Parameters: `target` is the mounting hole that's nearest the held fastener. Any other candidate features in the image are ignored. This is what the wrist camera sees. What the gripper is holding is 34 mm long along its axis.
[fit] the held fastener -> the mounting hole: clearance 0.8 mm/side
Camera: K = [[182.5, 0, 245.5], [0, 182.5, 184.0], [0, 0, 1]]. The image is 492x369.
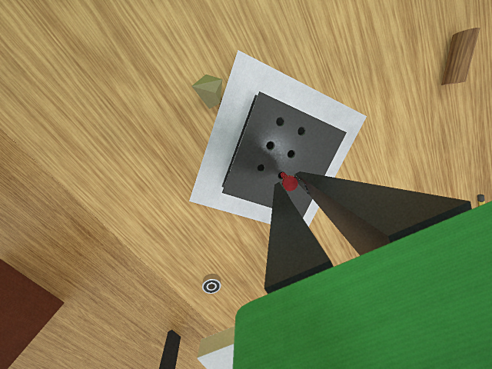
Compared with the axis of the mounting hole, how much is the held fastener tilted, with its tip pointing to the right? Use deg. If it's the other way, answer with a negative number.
8
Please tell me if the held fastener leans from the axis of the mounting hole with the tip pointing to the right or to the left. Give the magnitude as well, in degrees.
right, 8°
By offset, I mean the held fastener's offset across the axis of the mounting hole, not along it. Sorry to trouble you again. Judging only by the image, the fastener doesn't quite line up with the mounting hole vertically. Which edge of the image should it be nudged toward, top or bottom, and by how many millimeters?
Bottom, 2 mm
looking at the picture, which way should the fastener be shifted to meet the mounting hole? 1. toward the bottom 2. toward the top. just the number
1
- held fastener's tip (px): (283, 174)
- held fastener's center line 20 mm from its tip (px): (286, 179)
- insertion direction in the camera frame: [-0.14, -0.31, 0.94]
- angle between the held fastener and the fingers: 0°
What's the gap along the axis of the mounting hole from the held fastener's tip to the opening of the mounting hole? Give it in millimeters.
Unclear from this far: about 0 to 22 mm. A closer look would settle it.
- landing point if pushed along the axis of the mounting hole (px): (281, 173)
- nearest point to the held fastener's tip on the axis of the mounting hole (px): (283, 176)
